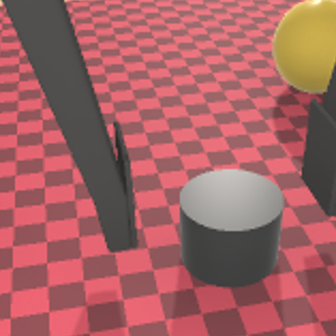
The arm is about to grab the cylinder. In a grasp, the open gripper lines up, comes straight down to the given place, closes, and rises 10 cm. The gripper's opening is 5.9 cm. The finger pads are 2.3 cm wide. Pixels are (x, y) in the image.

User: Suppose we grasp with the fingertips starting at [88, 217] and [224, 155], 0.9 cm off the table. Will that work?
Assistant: No
